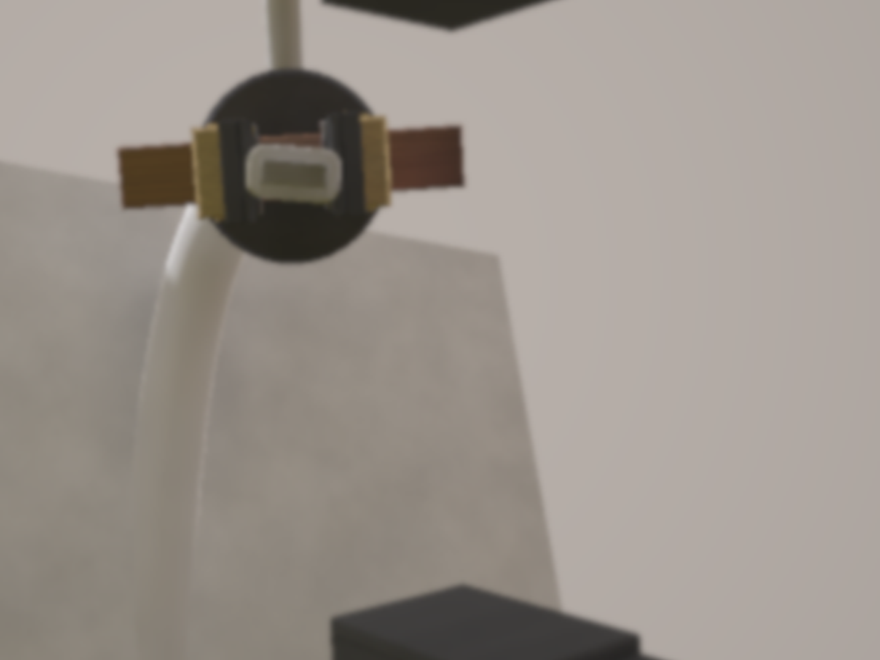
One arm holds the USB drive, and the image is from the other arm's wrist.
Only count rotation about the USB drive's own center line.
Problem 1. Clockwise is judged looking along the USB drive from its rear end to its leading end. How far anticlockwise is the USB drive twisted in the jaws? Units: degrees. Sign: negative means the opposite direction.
9
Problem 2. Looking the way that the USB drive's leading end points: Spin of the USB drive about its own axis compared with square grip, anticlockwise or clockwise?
Anticlockwise
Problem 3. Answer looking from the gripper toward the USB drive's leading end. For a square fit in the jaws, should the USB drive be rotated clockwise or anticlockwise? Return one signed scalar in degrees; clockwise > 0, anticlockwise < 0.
9
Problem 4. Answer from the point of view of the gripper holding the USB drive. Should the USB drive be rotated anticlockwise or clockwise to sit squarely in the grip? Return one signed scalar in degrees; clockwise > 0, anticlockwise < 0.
9
